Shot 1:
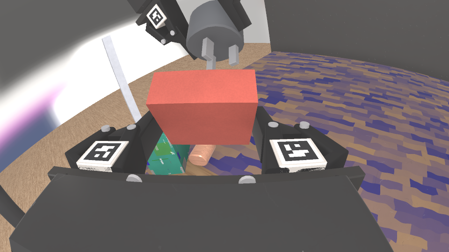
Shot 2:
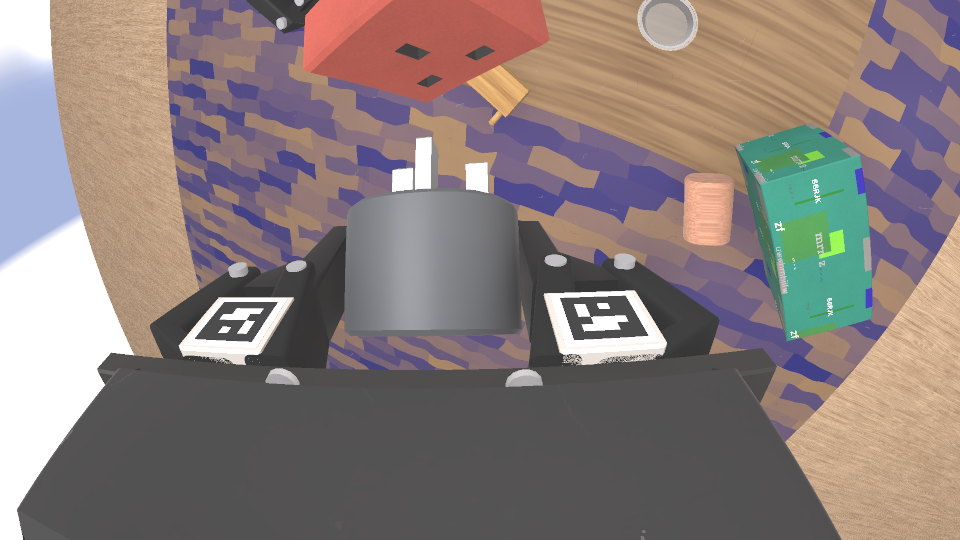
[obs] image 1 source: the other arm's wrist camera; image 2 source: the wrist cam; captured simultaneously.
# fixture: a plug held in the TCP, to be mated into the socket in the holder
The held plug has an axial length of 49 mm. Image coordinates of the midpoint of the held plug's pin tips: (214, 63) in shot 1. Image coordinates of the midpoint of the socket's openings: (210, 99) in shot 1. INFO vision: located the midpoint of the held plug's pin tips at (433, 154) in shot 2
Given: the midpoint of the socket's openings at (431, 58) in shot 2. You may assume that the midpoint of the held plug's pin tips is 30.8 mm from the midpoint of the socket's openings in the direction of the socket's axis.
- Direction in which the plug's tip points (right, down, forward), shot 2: [-0.02, -0.99, 0.16]
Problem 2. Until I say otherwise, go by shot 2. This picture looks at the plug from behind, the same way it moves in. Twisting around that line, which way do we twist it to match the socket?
Counterclockwise.
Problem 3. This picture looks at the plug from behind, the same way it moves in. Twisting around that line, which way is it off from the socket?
Clockwise.
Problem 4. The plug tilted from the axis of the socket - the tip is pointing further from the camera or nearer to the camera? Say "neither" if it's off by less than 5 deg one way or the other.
Further
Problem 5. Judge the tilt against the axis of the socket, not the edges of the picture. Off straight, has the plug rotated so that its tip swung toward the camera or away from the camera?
Away from the camera
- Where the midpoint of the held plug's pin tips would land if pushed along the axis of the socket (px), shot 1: (212, 97)
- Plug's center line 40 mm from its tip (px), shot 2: (433, 299)
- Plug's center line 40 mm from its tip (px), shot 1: (215, 26)
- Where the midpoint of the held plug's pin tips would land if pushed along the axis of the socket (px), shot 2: (424, 59)
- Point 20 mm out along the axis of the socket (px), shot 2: (437, 118)
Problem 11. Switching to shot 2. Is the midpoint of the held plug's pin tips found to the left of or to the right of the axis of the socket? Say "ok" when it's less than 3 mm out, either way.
ok
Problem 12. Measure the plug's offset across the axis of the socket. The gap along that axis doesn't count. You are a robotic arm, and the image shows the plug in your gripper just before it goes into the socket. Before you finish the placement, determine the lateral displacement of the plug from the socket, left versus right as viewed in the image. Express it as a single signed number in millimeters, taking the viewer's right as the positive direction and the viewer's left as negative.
-2.2 mm
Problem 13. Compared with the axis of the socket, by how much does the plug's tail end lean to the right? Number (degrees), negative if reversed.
-6
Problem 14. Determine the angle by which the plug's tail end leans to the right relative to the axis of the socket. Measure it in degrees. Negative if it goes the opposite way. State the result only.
-6
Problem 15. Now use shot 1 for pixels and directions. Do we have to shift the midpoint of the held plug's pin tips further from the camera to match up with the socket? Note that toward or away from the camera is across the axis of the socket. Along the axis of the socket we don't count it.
Yes
